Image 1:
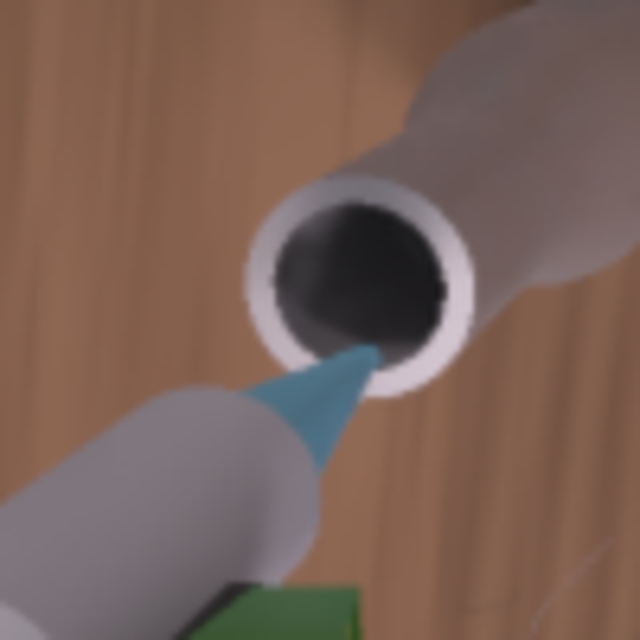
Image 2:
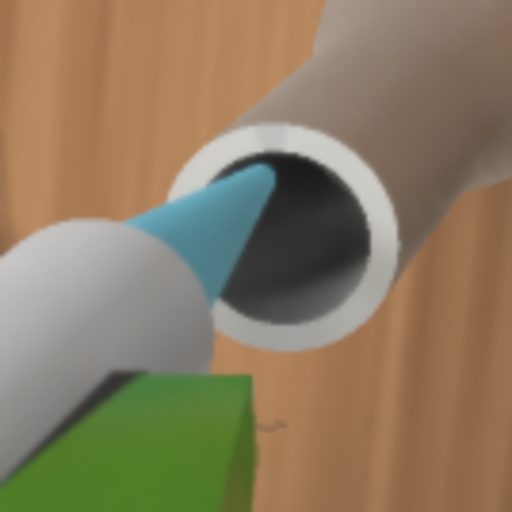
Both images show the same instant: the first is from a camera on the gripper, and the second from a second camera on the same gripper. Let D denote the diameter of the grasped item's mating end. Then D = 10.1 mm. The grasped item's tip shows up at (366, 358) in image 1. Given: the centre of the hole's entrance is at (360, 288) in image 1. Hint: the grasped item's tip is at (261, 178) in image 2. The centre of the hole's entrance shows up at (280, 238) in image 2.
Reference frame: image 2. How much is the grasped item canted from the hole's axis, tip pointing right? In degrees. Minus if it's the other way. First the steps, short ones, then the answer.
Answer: Tip at (261, 178)
30 mm back along its center line: (129, 302)
If it were straight, that would be at (129, 302)
The difference has a component of 0.1 px right
At about 16.99 px/mm, that's 0.1 / 16.99 = 0.0 mm
Its tail end leans asin(0.0 / 30) = 0° that way
So: 0
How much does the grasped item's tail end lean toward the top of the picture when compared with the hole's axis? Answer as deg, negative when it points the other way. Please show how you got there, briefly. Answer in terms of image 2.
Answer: Tip at (261, 178)
30 mm back along its center line: (129, 302)
If it were straight, that would be at (129, 302)
The difference has a component of 0.2 px toward the top of the picture
At about 16.35 px/mm, that's 0.2 / 16.35 = 0.0 mm
Its tail end leans asin(0.0 / 30) = 0° that way
So: 0
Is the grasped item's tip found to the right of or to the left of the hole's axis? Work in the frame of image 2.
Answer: Left
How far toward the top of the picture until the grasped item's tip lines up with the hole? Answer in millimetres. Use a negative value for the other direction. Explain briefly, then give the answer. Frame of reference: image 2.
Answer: Tip at (261, 178), hole at (280, 238)
Gap along the axis ≈ 1.7 mm
Pushed straight in, it lands at (267, 172)
Its miss has a component of 66.9 px toward the top of the picture
Scale that way ≈ 13.66 px/mm
Offset = 66.9 / 13.66 = 4.9 mm
So: -4.9
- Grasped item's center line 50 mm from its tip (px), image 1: (124, 569)
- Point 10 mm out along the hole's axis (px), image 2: (243, 278)
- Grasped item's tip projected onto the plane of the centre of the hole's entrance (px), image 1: (372, 352)
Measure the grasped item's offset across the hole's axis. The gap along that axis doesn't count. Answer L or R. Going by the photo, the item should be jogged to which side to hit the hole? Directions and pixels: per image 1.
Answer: L
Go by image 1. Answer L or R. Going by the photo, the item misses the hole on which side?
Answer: R
